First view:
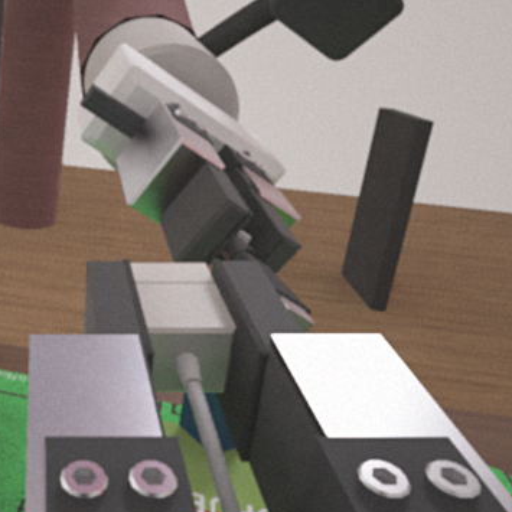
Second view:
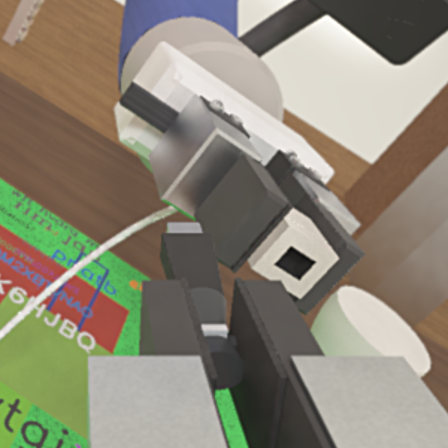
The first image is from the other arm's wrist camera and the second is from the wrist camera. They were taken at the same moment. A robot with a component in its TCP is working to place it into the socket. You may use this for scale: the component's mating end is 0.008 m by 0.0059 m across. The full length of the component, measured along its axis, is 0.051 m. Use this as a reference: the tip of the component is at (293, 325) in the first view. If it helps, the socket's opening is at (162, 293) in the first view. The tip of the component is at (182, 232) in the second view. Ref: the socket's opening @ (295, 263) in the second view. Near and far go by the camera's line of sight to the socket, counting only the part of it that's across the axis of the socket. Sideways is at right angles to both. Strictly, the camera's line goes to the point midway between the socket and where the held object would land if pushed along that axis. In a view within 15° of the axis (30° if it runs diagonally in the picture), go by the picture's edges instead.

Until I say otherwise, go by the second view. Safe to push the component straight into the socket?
No. Tilt the component's tail end 3° right and 3° closer to the camera, pivoting on its leading end. Roll it 33° clockwise, as seen from its tail end. Move the component 22 mm right and 22 mm farther from the camera. Then slide it straight in.
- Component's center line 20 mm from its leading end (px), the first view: (261, 284)
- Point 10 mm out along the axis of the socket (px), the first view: (155, 269)
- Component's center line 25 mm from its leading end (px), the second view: (196, 290)
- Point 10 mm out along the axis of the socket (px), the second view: (307, 283)
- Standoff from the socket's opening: 0 mm
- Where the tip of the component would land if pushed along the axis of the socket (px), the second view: (182, 231)
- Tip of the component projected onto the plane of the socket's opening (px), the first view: (294, 326)

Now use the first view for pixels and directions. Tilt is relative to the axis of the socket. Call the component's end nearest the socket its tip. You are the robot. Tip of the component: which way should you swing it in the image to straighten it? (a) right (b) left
b
